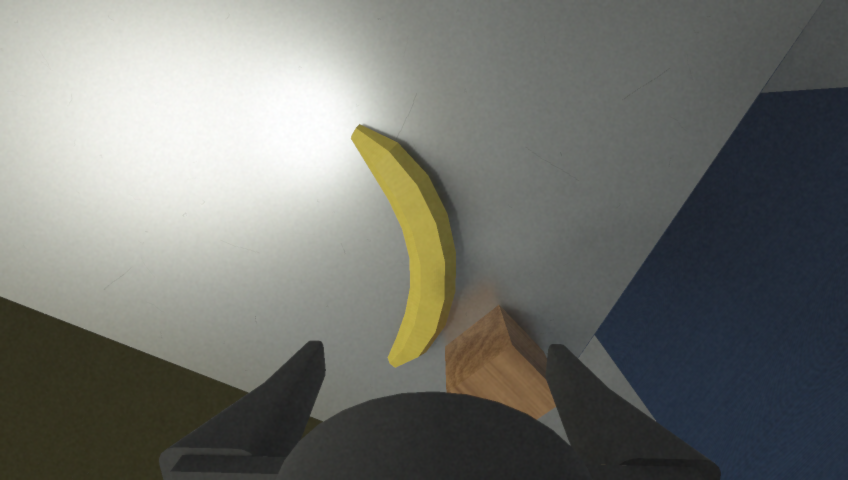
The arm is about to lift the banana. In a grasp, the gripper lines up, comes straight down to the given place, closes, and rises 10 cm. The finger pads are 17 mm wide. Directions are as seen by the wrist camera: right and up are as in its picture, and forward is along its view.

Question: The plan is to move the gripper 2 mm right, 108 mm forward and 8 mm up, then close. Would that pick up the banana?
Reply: No.

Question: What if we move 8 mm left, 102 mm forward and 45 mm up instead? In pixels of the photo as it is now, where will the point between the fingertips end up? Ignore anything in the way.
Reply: [419, 245]

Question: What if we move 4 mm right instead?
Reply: [443, 359]

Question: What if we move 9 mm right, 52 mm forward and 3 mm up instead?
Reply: [449, 324]

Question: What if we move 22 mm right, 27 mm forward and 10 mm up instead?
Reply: [479, 321]
